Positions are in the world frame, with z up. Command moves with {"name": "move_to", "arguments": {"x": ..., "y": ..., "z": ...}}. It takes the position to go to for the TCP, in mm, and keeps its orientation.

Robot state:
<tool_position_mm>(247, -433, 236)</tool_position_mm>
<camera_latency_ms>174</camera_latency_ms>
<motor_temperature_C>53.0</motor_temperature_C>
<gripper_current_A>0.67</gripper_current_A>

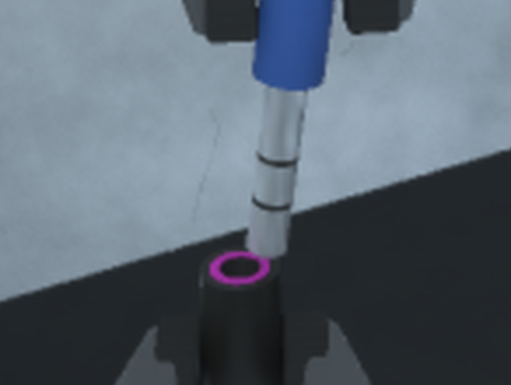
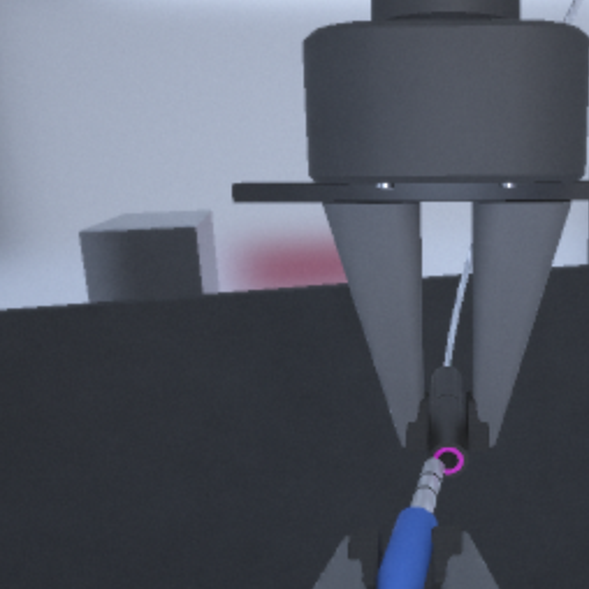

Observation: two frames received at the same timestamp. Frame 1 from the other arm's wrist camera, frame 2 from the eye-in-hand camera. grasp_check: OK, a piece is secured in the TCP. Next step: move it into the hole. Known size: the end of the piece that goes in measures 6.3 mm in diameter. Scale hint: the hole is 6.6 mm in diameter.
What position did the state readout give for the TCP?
(247, -433, 236)
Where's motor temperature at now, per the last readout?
53.0 C
